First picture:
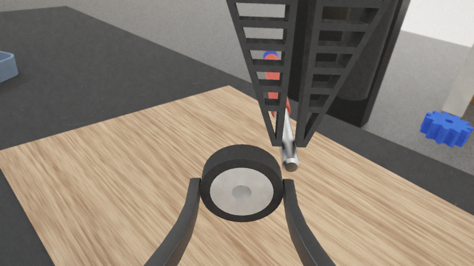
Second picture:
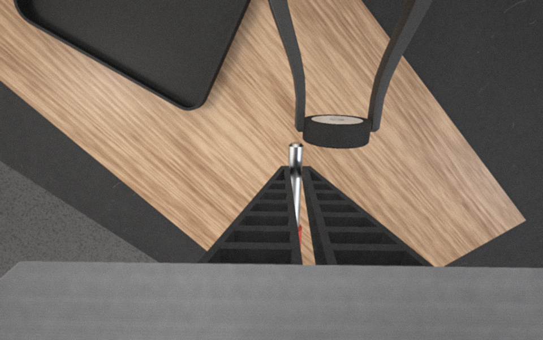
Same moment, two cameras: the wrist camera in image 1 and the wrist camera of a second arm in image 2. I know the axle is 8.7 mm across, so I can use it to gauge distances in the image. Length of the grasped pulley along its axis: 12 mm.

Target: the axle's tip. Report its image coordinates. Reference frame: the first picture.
(291, 167)
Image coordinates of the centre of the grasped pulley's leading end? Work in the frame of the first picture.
(241, 175)
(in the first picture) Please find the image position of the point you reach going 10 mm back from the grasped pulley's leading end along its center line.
(241, 189)
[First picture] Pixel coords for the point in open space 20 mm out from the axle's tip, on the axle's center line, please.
(296, 196)
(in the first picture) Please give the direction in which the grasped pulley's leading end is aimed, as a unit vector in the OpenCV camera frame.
[0.02, -0.53, 0.85]
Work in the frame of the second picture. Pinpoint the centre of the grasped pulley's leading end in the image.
(334, 140)
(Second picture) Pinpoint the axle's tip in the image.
(296, 143)
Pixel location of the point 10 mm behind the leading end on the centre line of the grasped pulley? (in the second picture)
(336, 123)
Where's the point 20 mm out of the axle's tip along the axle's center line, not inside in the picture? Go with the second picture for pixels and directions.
(297, 106)
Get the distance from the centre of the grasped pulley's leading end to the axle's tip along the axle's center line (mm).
0.1 mm
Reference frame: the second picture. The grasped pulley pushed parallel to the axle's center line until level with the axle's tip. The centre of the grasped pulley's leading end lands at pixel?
(334, 140)
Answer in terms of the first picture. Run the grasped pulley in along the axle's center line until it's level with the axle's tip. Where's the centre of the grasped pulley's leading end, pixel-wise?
(241, 175)
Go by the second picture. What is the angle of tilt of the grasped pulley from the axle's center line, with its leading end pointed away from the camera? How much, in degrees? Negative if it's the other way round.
0.0
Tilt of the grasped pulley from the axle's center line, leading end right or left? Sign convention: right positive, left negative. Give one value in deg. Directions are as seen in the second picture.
0.0
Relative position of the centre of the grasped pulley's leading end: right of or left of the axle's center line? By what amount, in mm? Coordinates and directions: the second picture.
Right, 21.8 mm
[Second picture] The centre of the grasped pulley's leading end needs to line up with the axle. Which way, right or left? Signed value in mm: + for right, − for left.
-21.8
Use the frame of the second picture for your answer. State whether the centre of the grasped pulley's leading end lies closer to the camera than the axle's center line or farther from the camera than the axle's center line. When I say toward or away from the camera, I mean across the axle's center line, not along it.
Farther
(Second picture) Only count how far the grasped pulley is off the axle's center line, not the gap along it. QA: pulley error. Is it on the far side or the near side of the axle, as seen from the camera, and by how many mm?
Far side, 9.9 mm
